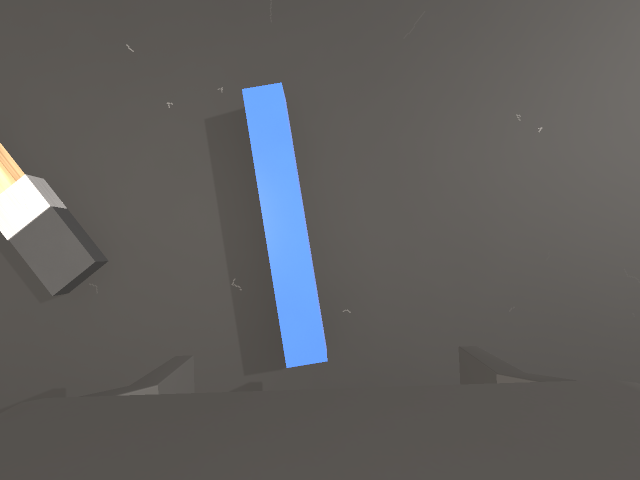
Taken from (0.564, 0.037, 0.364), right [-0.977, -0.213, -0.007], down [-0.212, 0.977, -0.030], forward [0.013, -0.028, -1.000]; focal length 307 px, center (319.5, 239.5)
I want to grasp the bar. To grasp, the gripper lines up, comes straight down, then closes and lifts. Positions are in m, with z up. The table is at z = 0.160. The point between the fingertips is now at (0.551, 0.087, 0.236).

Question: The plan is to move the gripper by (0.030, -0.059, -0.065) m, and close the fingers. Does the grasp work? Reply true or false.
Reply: true

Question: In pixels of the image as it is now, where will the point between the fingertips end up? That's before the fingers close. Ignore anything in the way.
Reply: (299, 229)

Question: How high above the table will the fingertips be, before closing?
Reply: 0.011 m
